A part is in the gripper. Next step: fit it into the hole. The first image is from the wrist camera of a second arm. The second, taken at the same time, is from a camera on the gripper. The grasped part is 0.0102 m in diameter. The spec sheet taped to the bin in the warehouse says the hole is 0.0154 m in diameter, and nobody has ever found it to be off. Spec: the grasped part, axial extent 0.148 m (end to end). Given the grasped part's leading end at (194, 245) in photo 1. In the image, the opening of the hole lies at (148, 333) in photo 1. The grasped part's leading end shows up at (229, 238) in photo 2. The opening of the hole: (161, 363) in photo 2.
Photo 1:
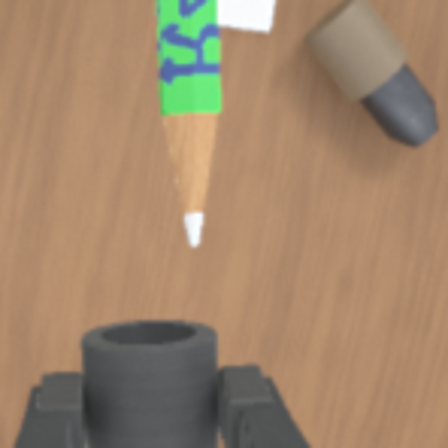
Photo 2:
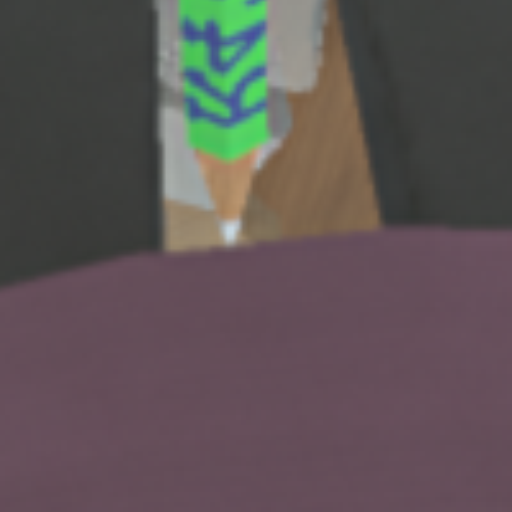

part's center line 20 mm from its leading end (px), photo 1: (190, 118)
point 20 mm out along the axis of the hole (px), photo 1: (143, 205)
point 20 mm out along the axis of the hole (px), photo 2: (153, 268)
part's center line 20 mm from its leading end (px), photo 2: (225, 128)
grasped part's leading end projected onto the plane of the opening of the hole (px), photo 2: (231, 295)
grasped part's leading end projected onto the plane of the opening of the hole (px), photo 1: (195, 319)

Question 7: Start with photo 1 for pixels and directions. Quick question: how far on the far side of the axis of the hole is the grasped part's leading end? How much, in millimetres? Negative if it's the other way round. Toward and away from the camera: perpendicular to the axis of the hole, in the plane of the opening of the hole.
9.5

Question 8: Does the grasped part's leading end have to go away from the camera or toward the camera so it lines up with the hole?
toward

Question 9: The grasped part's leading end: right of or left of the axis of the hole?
right

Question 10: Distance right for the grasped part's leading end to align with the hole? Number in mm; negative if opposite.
-7.7

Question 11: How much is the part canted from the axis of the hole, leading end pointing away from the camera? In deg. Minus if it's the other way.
-2.7
